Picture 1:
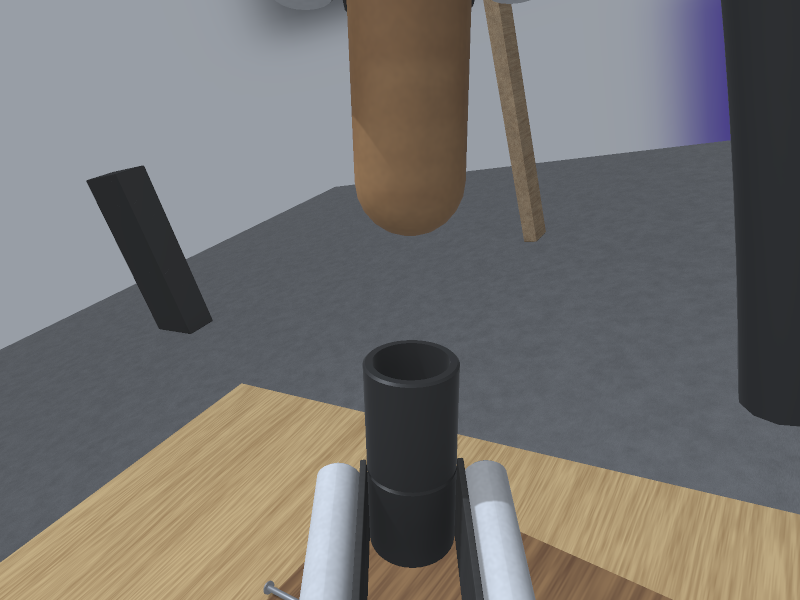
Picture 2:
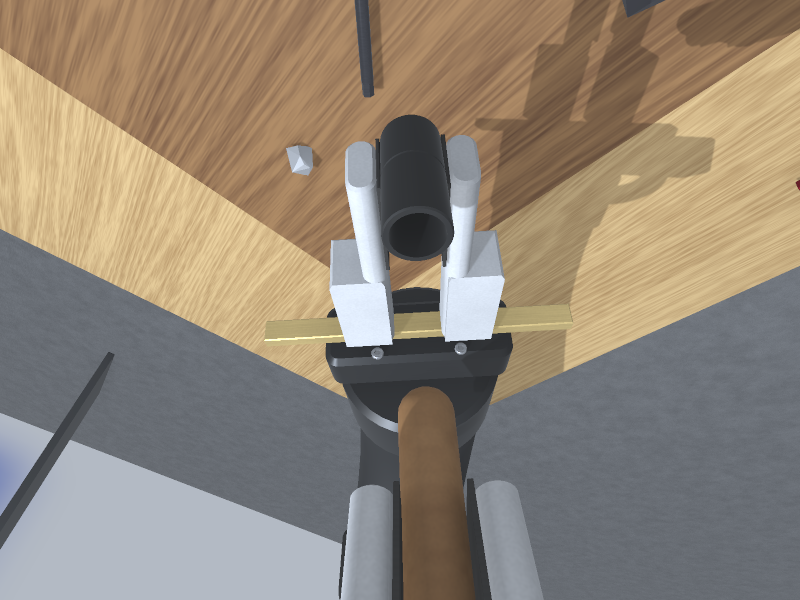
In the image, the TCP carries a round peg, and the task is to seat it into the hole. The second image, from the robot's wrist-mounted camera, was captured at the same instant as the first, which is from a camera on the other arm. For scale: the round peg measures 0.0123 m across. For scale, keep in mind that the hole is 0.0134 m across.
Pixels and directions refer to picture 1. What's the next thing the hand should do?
Shift the round peg 21 mm away from the camera. Then push it straight in.
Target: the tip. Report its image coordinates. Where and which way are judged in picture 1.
[410, 233]
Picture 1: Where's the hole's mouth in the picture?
[411, 360]
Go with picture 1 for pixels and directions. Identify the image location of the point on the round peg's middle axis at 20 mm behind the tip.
[409, 40]
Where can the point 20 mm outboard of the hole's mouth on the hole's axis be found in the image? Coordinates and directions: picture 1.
[410, 247]
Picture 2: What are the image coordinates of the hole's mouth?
[417, 236]
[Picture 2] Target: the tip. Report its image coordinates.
[424, 391]
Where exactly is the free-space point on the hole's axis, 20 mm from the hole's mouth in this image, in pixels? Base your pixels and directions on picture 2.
[423, 302]
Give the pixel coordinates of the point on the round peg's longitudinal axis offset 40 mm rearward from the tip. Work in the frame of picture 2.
[438, 590]
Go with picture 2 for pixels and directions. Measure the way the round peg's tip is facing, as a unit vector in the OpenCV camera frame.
[-0.03, -0.75, 0.66]
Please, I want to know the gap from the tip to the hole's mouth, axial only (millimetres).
28 mm
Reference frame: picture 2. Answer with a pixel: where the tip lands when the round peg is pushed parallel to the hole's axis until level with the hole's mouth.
[417, 297]
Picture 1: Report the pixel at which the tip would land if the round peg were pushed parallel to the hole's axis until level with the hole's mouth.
[411, 435]
